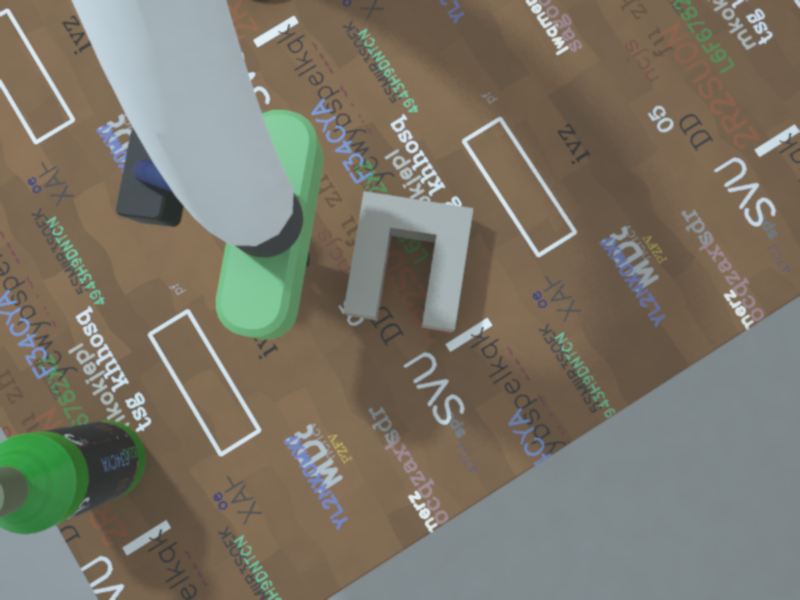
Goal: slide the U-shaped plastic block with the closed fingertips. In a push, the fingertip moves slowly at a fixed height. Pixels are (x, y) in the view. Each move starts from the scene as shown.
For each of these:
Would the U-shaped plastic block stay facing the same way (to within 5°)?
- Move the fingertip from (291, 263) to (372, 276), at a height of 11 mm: No
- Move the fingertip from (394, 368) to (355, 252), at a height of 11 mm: No
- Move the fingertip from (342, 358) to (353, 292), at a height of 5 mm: No
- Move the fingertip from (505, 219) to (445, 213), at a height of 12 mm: No
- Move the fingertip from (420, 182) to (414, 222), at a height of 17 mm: Yes
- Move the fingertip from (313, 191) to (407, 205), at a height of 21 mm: No
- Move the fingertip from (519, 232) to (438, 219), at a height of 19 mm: No
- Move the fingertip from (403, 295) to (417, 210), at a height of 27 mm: Yes
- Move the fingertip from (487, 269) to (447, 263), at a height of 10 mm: Yes
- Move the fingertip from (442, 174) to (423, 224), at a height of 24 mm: Yes
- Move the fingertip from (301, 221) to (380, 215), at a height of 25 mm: No
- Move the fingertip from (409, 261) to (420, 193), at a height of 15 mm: Yes
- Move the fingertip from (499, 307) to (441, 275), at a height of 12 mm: Yes
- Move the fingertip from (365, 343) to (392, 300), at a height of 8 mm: Yes
